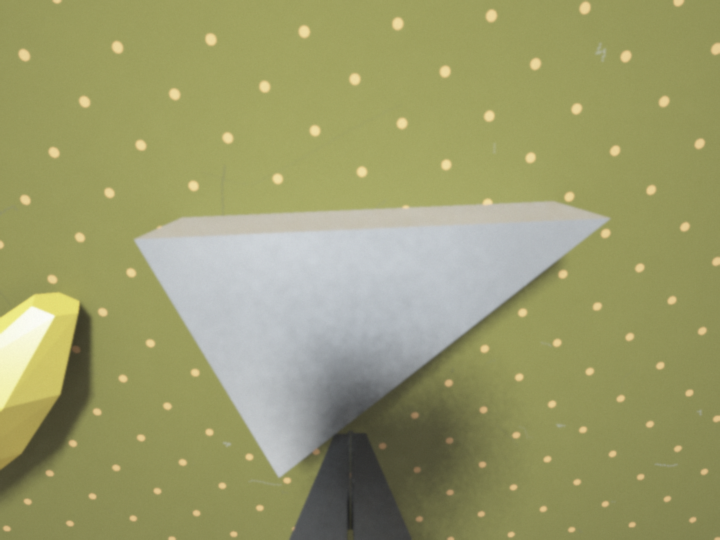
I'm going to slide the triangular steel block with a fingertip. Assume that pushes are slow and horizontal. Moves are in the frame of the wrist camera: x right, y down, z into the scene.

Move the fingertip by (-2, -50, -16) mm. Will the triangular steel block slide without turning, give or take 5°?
No
